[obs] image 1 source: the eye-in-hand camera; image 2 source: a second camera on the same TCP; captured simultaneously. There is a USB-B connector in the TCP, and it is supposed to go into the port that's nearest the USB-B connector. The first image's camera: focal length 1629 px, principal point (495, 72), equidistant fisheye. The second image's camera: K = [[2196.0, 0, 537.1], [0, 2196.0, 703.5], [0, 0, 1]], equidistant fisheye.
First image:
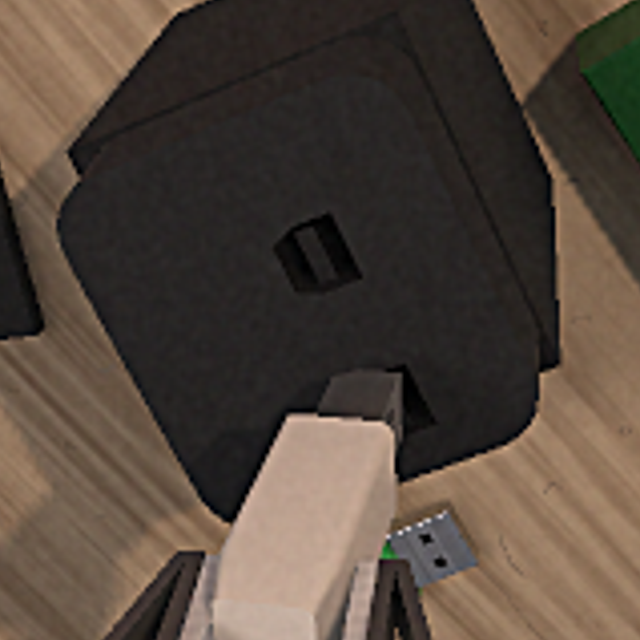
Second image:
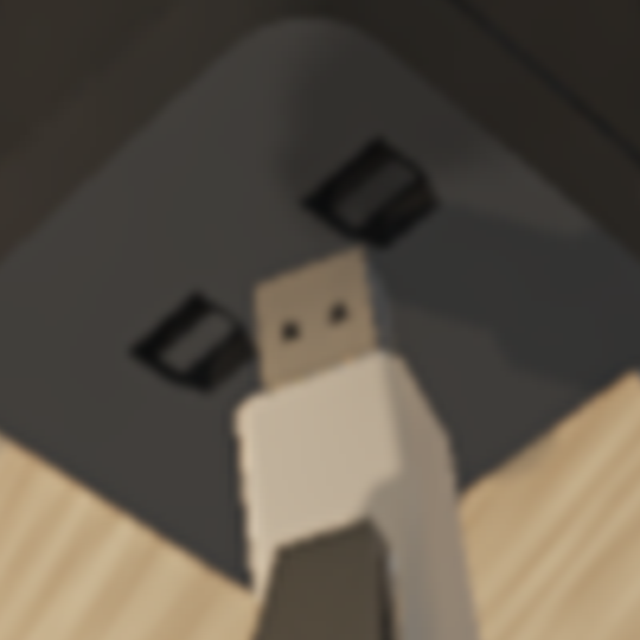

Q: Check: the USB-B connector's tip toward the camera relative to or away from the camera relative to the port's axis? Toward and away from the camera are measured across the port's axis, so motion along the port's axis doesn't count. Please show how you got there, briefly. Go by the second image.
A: The second image: tip at (327, 298), port at (375, 199)
The first image: tip at (367, 401), port at (390, 405)
Let g be the gap along the axis, d the offset away from the second image's camera, and s the offset to the right in the second image
s ≈ -3.3 mm
In the second image it looks 7.0 mm out along the axis: 0.59 g + 0.81 d + 0.01 s = 7.0
In the first image it looks -2.5 mm across the axis (right is positive): -0.97 d - 0.23 s = -2.5
Solving: g = 7.3 mm, d = 3.4 mm
Answer: away

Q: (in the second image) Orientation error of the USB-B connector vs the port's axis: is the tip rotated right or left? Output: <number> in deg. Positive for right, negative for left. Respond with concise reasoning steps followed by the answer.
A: Tip at (327, 298)
10 mm back along its center line: (341, 401)
If it were straight, that would be at (325, 391)
The difference has a component of 15.4 px right
At about 14.91 px/mm, that's 15.4 / 14.91 = 1.0 mm
Its rear end leans asin(1.0 / 10) = 6° that way, so its tip points left
Answer: -6

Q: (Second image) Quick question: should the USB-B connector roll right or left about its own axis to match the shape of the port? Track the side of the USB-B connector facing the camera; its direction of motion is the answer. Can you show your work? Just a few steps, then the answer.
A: Across its tip, its midline runs from (275, 318) to (380, 279)
Matched to the port, that would run from (288, 330) to (367, 266)
So it's rolled about 23° right
Answer: left

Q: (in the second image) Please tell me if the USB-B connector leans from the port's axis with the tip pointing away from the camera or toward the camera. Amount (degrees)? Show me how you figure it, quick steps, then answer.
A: Tip at (327, 298)
10 mm back along its center line: (341, 401)
If it were straight, that would be at (325, 391)
The difference has a component of 10.8 px away from the camera
At about 11.23 px/mm, that's 10.8 / 11.23 = 1.0 mm
Its rear end leans asin(1.0 / 10) = 6° that way, so its tip points toward the camera
Answer: toward, 6°

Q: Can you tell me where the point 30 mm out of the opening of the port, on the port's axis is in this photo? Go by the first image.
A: (366, 554)

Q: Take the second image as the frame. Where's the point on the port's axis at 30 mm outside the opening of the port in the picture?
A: (377, 485)

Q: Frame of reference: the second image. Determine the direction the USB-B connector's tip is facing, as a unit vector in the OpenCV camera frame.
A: [-0.15, -0.81, 0.57]

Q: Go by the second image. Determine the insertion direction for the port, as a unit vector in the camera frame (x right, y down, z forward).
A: [-0.06, -0.76, 0.65]

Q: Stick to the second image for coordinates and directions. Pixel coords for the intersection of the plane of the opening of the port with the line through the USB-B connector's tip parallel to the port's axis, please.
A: (328, 236)

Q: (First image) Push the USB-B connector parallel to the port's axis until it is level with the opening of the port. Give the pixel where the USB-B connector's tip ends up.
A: (373, 370)

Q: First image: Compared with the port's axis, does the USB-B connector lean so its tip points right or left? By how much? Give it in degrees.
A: right, 7°

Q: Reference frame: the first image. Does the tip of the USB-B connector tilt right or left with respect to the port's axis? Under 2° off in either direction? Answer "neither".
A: right
